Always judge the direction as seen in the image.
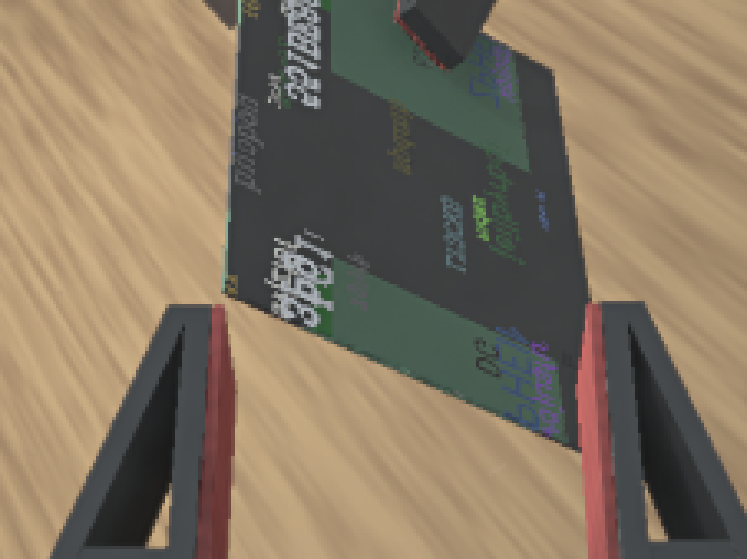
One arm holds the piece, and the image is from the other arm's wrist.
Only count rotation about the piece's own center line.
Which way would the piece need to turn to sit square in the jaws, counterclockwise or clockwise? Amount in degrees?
Clockwise, 16°
